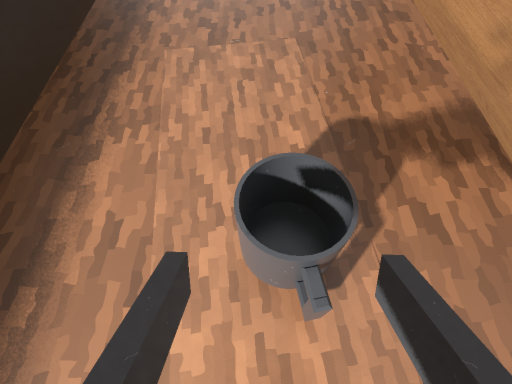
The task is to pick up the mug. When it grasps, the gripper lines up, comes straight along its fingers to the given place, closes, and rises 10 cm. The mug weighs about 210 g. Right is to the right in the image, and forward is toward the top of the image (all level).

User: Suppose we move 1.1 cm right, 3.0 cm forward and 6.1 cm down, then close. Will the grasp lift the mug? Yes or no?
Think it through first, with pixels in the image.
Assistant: Open fingertips: (228, 254) and (352, 256)
Their height above the table: 5.2 cm
Way in: clear.
The fingers overlap it by 3.1 cm from their tips.
Width at the pads: 6.8 cm
Once gripped, the pads press on it about 30° from head-on.
Weight: about 210 g
Center of mass: (291, 233)
The pads can hold that.
Answer: Yes

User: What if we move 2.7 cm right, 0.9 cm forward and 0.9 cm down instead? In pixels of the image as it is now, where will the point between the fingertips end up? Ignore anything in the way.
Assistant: (334, 261)

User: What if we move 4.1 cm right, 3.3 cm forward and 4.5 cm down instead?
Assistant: (337, 242)
